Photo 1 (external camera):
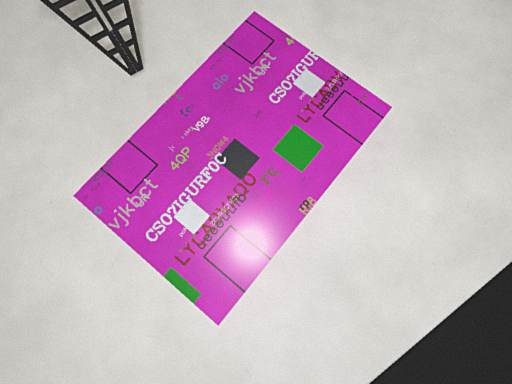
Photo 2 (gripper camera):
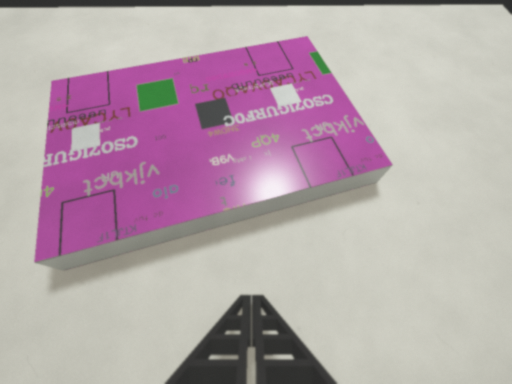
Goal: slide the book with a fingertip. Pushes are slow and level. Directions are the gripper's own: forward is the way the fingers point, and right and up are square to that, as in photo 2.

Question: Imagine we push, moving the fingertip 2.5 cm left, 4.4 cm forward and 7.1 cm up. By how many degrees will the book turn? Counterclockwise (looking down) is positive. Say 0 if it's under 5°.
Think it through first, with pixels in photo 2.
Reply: The push goes from (251, 298) to (216, 164).
In photo 2, it goes mostly up.
The center of mass is at (209, 130).
The push's line passes through the center of mass.
Pushing up, through the center of mass, slides it with almost no turn.
Answer: 0

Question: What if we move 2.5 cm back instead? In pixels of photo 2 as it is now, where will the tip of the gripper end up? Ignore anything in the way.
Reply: (251, 327)
